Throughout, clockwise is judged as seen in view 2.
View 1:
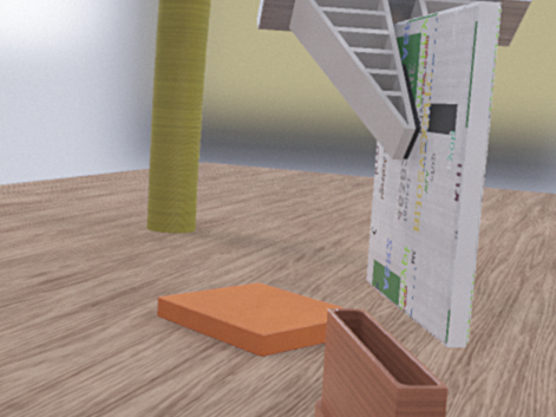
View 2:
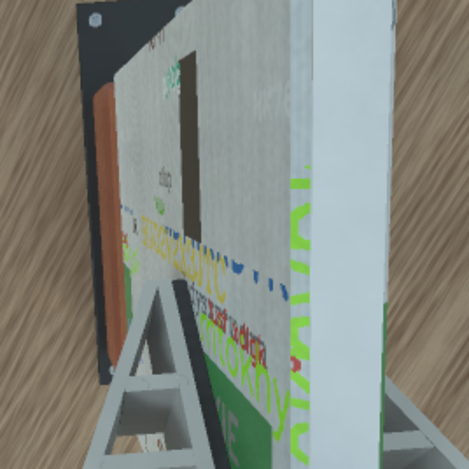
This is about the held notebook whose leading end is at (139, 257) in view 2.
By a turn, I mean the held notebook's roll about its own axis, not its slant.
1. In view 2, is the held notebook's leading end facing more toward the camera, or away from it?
away
